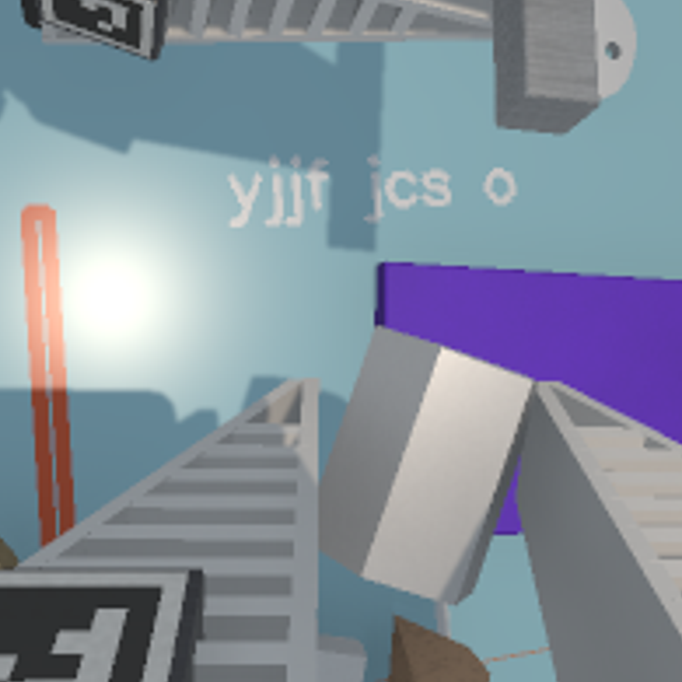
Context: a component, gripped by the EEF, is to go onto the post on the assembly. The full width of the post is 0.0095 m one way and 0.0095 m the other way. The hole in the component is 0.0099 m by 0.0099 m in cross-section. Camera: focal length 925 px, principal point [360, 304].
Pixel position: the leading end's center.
[461, 356]

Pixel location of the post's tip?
[546, 115]

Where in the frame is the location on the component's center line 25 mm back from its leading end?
[393, 552]

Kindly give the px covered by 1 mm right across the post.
8.5

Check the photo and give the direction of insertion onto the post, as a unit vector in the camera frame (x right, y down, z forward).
[0.01, -0.98, 0.22]

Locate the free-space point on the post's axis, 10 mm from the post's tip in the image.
[549, 195]

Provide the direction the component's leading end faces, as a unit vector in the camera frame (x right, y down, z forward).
[0.34, -0.94, 0.05]

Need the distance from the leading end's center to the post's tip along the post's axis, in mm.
27.9 mm

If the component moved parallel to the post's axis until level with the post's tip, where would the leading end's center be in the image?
[457, 140]

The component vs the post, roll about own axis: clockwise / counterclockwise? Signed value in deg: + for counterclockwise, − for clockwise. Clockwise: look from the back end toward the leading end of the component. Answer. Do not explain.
1

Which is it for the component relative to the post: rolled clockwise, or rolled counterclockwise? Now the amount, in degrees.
Counterclockwise, 1°

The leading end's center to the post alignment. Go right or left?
Right

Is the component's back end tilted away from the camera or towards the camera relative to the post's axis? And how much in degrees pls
Away, 6°

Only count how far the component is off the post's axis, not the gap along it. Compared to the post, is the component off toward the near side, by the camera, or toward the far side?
Toward the far side, 6.1 mm.

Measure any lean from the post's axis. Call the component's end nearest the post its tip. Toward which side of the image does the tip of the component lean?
Right

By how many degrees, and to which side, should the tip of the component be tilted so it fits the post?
21° to the left

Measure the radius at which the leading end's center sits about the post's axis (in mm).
12.5 mm
